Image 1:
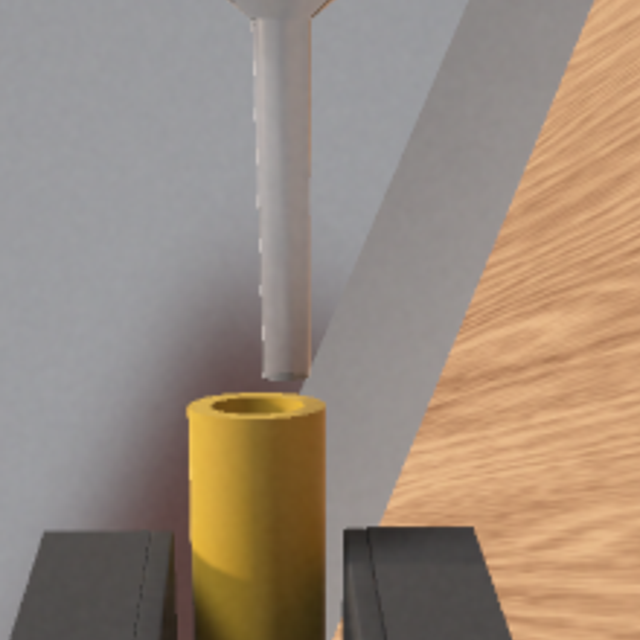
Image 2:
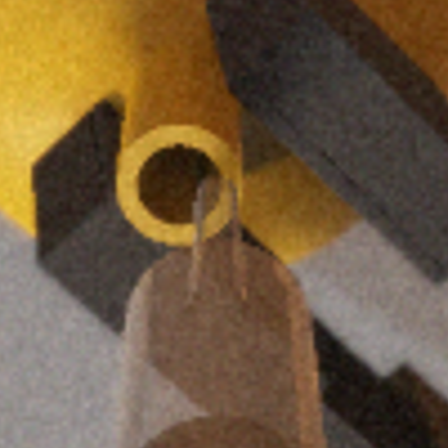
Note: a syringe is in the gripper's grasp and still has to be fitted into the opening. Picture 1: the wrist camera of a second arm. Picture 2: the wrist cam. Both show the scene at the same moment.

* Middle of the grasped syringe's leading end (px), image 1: [286, 376]
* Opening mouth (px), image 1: [256, 405]
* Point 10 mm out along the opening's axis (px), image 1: [254, 249]
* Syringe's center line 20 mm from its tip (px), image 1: [282, 48]
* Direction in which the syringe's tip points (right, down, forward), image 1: [0.02, 0.97, 0.23]
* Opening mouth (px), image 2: [179, 185]
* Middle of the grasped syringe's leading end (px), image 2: [216, 195]
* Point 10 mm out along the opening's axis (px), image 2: [177, 231]
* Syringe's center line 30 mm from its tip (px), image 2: [218, 361]
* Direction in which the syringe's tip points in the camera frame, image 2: [0.00, -0.38, 0.93]
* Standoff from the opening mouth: 0.22 cm
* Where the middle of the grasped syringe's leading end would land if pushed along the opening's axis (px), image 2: [216, 185]
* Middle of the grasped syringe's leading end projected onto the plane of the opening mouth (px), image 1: [286, 410]

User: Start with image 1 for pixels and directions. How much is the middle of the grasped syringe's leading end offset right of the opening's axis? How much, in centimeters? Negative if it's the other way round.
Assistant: 0.19

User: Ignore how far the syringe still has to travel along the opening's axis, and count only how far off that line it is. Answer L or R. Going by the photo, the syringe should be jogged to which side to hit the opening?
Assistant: L

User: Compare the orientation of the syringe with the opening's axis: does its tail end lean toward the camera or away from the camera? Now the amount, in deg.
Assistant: Toward, 1 degree

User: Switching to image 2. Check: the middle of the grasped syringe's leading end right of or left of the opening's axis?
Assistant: Right

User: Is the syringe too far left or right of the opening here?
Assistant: right
